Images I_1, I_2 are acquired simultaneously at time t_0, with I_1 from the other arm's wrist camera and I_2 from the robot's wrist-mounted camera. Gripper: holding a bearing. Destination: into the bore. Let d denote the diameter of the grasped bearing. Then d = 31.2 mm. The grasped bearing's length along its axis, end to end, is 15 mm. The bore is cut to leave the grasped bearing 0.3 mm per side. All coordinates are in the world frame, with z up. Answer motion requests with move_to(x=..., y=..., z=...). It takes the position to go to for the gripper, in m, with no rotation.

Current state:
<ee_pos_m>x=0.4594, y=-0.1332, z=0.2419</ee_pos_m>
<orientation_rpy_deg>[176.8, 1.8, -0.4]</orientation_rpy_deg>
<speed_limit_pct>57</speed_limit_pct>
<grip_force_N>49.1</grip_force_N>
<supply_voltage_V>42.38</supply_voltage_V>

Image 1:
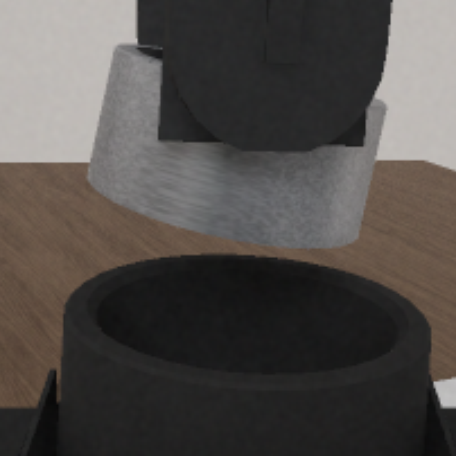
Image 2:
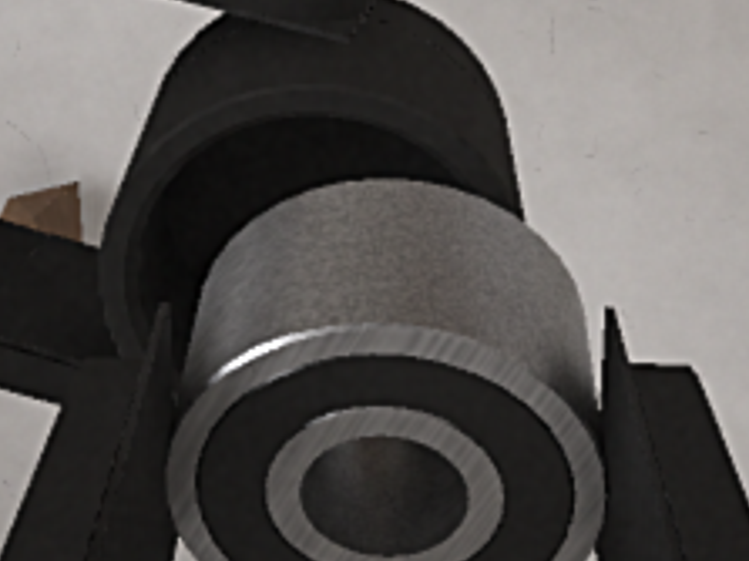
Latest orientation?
[176.8, 1.8, -0.4]

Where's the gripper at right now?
x=0.4594, y=-0.1332, z=0.2419
